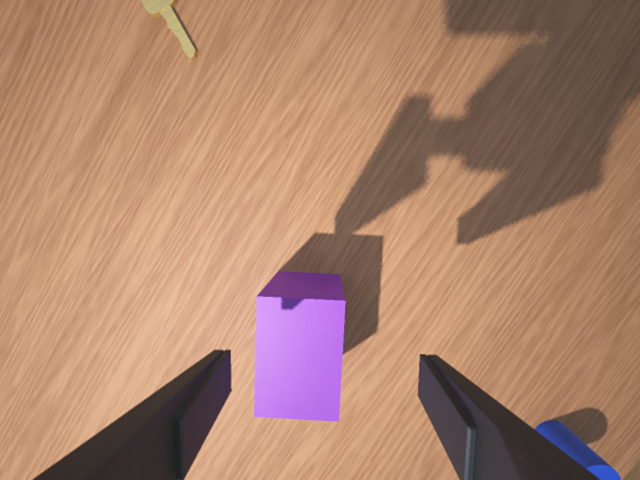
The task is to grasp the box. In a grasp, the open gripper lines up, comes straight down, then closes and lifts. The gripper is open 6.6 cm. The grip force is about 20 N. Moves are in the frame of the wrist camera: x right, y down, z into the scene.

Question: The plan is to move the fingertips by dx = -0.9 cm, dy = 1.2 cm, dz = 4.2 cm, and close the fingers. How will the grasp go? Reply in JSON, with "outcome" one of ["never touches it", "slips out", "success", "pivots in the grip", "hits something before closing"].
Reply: {"outcome": "success"}
